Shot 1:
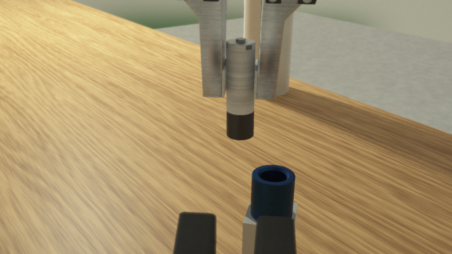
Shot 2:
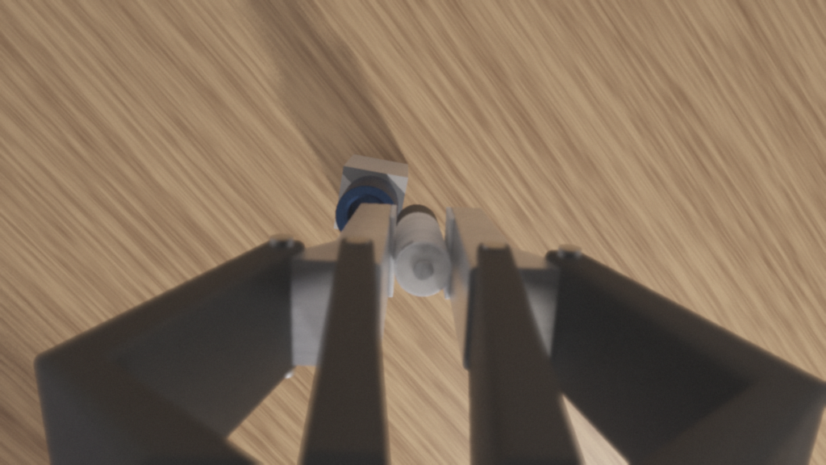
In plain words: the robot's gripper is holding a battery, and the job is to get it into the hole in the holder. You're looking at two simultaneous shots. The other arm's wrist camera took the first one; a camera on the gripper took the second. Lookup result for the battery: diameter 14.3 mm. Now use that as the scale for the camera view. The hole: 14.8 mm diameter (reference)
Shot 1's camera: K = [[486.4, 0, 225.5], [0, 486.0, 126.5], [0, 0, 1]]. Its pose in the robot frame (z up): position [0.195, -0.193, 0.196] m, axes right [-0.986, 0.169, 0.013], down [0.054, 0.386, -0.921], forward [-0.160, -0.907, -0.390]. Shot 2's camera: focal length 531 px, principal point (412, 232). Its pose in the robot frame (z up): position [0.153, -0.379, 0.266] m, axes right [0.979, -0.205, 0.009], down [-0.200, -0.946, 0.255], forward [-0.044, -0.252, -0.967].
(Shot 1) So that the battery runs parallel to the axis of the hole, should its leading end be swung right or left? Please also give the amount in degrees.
1° left
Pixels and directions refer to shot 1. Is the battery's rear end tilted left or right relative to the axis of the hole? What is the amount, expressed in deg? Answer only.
1° left
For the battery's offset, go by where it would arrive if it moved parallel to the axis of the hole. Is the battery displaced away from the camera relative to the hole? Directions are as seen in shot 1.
No
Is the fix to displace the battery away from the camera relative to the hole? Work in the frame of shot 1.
Yes
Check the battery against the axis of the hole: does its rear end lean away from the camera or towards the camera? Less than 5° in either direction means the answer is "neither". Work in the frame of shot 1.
neither
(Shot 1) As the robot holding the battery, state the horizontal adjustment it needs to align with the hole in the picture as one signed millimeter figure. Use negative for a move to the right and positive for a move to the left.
-18.8 mm
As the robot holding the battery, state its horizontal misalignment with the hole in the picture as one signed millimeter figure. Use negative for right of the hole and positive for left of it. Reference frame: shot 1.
+18.8 mm
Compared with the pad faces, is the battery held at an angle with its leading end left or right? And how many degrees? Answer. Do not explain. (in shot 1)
1° right
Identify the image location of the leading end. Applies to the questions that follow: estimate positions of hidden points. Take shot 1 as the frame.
(240, 135)
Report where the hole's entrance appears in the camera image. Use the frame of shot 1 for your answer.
(273, 174)
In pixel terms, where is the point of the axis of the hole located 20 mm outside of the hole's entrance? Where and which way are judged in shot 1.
(275, 141)
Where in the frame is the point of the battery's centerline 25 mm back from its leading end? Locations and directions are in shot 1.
(240, 90)
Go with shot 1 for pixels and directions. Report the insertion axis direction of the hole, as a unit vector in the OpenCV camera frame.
[-0.01, 0.92, 0.39]
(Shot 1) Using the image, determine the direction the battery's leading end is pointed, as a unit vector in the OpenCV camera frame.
[0.01, 0.91, 0.41]
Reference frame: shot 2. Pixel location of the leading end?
(416, 224)
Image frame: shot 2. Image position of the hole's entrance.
(366, 216)
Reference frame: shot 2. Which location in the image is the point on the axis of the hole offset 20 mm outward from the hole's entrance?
(361, 229)
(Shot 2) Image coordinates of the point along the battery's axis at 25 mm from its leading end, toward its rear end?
(419, 243)
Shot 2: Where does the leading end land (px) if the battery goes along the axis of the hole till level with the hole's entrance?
(415, 209)
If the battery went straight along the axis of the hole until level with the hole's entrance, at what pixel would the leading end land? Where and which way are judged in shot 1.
(239, 175)
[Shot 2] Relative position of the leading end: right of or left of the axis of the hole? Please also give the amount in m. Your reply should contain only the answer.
0.0189 m right
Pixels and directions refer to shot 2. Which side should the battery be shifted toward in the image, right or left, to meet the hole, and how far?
Left, 18.9 mm
